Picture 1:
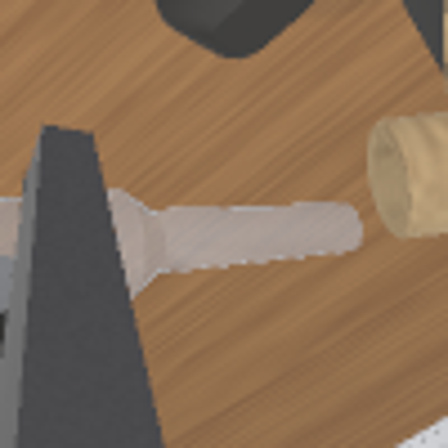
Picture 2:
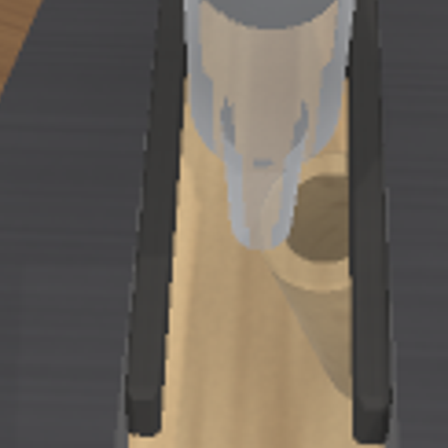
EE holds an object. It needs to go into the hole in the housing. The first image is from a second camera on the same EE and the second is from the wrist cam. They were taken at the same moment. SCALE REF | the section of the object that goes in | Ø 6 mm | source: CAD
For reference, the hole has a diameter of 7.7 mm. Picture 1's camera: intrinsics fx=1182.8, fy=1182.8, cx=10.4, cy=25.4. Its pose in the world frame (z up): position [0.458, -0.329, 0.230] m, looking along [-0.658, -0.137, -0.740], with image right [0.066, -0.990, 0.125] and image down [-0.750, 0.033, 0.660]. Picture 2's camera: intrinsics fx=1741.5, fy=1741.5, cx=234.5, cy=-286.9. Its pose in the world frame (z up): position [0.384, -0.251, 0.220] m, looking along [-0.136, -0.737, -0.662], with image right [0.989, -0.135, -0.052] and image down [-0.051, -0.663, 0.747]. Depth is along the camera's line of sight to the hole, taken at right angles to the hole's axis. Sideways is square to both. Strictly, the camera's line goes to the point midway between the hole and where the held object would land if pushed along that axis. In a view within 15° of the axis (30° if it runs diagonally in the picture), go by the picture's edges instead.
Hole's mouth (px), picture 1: (388, 179)
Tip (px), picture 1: (348, 227)
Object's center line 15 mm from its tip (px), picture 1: (215, 237)
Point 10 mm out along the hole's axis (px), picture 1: (290, 191)
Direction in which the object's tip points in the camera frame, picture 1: [0.95, -0.01, 0.32]
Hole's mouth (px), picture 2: (327, 217)
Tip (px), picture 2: (261, 220)
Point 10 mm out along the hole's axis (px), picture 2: (300, 159)
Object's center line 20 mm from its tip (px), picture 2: (264, 126)
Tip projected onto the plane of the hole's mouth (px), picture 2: (273, 243)
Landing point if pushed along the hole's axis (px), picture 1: (387, 221)
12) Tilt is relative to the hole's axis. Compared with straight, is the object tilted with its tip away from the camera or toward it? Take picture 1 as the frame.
It's tilted with its tip away from the camera.
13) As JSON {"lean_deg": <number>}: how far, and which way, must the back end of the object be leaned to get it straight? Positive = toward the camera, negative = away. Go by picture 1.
{"lean_deg": -16}
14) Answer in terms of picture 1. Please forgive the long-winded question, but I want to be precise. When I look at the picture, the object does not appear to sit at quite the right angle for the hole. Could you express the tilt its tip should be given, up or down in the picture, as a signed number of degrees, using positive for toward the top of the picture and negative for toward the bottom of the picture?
+3°
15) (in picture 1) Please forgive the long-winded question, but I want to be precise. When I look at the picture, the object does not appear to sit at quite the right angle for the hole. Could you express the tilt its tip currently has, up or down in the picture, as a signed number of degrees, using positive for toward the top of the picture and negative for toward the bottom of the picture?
-3°
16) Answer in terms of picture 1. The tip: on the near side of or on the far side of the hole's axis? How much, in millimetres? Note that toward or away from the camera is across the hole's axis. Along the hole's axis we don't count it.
2.4 mm to the far side
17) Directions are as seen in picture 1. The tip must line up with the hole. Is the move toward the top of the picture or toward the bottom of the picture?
Up
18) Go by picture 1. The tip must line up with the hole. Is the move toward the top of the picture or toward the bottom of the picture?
Up
